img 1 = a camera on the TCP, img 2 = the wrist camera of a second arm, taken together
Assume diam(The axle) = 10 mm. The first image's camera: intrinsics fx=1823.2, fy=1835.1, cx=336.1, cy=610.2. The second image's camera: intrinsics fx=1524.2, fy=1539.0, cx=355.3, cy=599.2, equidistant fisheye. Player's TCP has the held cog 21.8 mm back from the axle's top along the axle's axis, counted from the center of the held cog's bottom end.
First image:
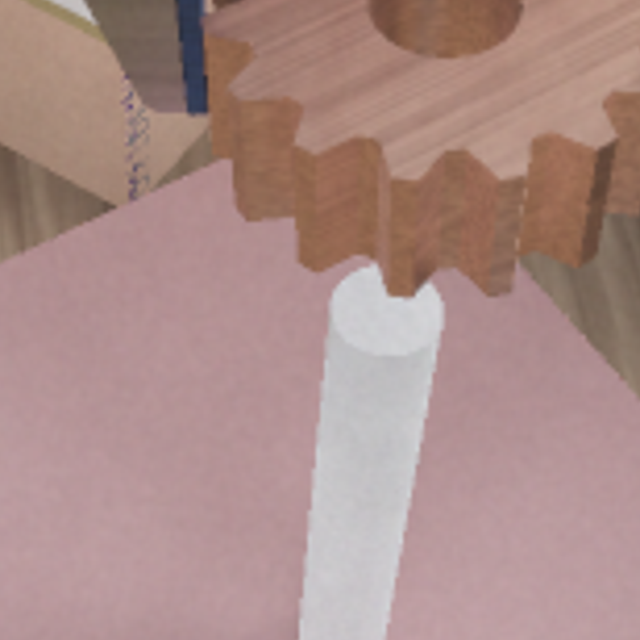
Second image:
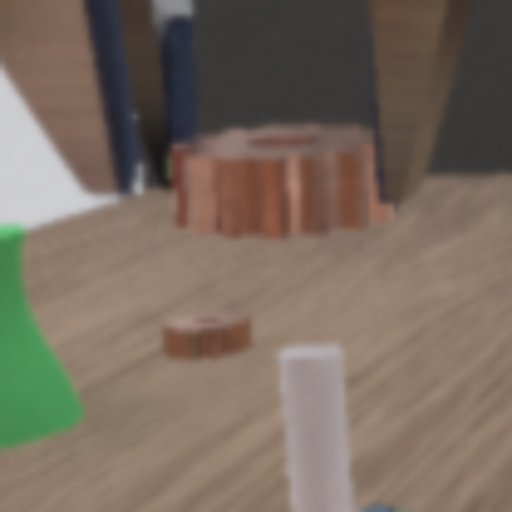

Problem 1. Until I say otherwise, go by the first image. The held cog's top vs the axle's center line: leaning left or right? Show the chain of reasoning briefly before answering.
Lower end at (437, 126)
10 mm back along its center line: (443, 23)
If it were straight, that would be at (452, 28)
The difference has a component of 9.5 px left
At about 13.77 px/mm, that's 9.5 / 13.77 = 0.7 mm
Its top leans asin(0.7 / 10) = 4° that way, so its lower end points right
So: Left
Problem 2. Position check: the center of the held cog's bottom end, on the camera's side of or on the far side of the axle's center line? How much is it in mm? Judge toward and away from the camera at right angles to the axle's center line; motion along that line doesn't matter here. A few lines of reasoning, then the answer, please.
The first image: lower end at (437, 126), axle at (386, 310)
The second image: lower end at (285, 215), axle at (309, 351)
Let g be the gap along the axis, d the offset away from the first image's camera, and s the offset to the right in the first image
s ≈ 1.9 mm
In the first image it looks 14.3 mm out along the axis: 0.62 g + 0.78 d - 0.01 s = 14.3
In the second image it looks 21.5 mm out along the axis: 0.98 g - 0.16 d + 0.13 s = 21.5
Solving: g = 21.8 mm, d = 1.0 mm
So: 1.0 mm to the far side
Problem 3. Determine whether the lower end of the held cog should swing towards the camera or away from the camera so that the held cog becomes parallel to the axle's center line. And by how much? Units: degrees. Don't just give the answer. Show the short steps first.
If it were straight, the held cog would be seen about 44° from end-on
It's seen about 46° from end-on
Its top leans 46 - 44 = 2° away from the camera, so its lower end points towards the camera
So: 2° away
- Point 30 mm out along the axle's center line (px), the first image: (422, 52)
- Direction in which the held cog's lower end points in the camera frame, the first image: [0.00, 0.52, 0.85]
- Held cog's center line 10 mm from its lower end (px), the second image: (282, 152)
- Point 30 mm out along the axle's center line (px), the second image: (294, 163)
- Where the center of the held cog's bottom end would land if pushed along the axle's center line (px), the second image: (297, 351)
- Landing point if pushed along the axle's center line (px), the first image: (409, 305)
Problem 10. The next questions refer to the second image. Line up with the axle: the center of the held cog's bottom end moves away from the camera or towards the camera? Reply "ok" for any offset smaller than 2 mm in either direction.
ok
